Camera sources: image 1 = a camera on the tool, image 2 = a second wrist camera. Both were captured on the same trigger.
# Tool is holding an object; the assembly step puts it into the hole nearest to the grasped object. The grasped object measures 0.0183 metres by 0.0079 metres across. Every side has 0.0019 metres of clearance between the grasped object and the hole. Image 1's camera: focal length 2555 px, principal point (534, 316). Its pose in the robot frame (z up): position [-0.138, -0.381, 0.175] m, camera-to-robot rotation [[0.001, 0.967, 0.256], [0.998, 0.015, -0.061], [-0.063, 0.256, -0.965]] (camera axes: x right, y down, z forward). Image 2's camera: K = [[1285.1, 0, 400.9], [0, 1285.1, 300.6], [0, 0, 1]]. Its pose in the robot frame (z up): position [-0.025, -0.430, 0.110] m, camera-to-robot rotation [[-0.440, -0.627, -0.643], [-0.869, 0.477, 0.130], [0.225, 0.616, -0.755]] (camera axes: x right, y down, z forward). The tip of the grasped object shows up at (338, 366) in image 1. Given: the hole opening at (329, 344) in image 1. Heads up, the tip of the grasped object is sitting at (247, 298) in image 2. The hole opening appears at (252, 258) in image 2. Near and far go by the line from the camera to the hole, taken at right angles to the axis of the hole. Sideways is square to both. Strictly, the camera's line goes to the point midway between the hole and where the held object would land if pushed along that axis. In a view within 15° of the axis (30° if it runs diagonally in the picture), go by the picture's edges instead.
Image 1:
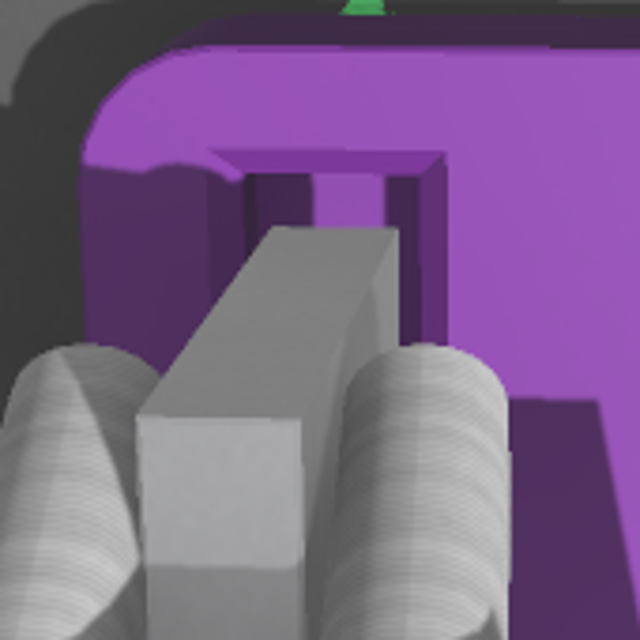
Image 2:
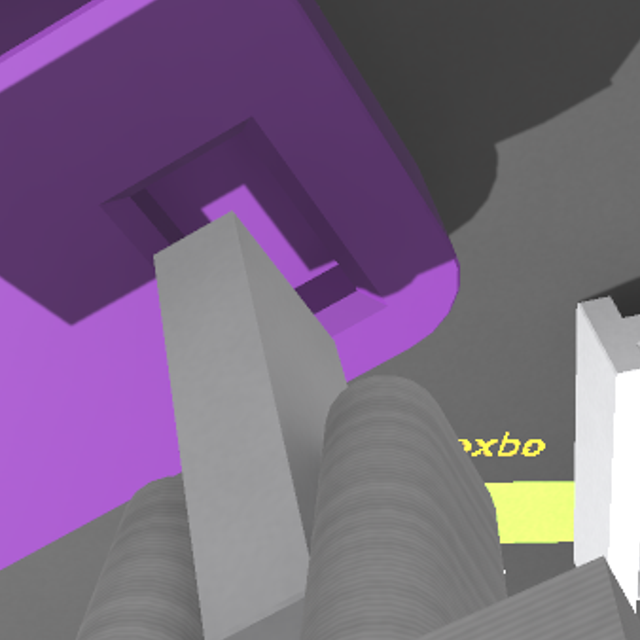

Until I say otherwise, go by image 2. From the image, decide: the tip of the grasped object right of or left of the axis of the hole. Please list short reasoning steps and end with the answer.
Tip at (247, 298), hole at (252, 258)
Gap along the axis ≈ 5.1 mm
Pushed straight in, it lands at (240, 265)
Its miss has a component of 13.0 px left
Scale that way ≈ 10.82 px/mm
Offset = 13.0 / 10.82 = 1.2 mm
Answer: left
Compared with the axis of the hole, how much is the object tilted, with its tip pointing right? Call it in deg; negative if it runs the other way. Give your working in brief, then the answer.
Tip at (247, 298)
30 mm back along its center line: (303, 553)
If it were straight, that would be at (303, 553)
The difference has a component of 0.4 px left
At about 13.91 px/mm, that's 0.4 / 13.91 = 0.0 mm
Its rear end leans asin(0.0 / 30) = 0° that way
Answer: 0
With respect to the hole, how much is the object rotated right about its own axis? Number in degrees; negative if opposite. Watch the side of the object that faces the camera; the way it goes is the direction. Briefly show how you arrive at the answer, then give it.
Across its tip, its midline runs from (210, 319) to (285, 277)
Matched to the hole, that would run from (210, 319) to (285, 277)
So it's rolled about 0°
Answer: 0
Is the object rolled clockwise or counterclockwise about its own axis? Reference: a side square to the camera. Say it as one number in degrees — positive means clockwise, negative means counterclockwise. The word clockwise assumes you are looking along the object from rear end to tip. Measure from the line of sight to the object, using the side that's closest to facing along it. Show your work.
Across its tip, its midline runs from (210, 319) to (285, 277)
Square to the camera, that would run from (204, 307) to (291, 289)
So it's rolled about 22° counterclockwise
Answer: -22
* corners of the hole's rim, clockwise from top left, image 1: (236, 178), (416, 180), (420, 505), (246, 502)
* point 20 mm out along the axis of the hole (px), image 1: (281, 436)
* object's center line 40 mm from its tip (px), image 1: (227, 593)
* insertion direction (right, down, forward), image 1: [0.06, -0.26, 0.96]
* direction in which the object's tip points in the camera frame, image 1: [0.06, -0.26, 0.96]
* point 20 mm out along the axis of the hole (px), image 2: (286, 404)
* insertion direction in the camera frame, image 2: [-0.23, -0.62, 0.75]
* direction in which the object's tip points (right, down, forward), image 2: [-0.22, -0.62, 0.76]
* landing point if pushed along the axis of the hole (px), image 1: (349, 345)
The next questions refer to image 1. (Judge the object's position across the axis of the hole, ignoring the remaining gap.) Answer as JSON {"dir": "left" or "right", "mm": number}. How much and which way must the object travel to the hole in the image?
{"dir": "left", "mm": 1.2}
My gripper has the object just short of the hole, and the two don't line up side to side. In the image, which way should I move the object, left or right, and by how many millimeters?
Left, 1.2 mm
